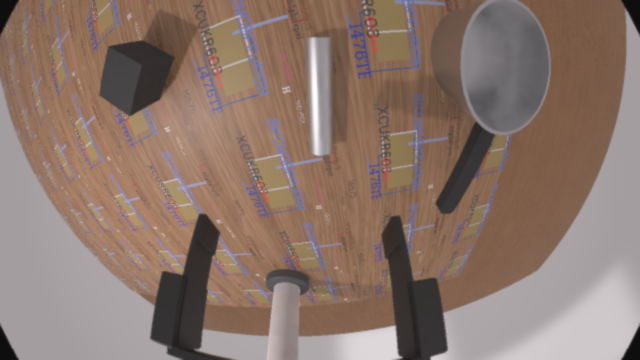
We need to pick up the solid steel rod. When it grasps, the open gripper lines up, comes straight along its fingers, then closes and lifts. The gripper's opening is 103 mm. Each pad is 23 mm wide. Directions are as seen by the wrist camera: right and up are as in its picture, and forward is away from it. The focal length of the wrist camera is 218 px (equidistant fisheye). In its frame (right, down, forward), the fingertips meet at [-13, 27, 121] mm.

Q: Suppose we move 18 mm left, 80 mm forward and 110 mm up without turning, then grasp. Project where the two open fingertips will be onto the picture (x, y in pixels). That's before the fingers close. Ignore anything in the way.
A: [238, 97] and [341, 95]

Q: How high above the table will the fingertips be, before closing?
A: 9 mm

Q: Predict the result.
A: It's held firmly, and lifts cleanly.
